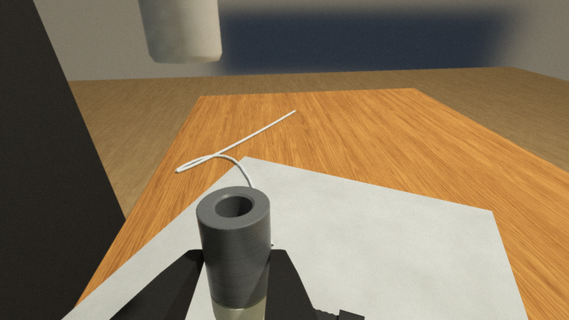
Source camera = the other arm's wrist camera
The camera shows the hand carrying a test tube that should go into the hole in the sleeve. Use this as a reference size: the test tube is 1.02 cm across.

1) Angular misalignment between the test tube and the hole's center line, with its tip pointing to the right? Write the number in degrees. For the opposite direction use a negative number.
0

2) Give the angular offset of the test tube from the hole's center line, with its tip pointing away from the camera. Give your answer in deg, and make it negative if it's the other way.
0

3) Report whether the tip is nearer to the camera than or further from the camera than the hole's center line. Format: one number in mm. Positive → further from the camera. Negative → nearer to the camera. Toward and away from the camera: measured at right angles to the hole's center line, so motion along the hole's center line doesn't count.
-39.8

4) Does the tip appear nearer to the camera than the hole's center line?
Yes

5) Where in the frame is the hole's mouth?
(233, 204)

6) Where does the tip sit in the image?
(187, 60)

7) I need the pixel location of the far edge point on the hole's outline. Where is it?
(232, 194)

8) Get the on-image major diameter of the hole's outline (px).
38 px

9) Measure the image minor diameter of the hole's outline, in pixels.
21 px

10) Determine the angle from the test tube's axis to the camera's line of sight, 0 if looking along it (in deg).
85°

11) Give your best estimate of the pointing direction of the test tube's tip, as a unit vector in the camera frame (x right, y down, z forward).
[0.00, 0.90, 0.43]

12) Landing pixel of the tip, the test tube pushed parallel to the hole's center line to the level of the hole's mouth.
(223, 302)

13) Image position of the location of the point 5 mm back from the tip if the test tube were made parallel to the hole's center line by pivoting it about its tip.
(182, 22)
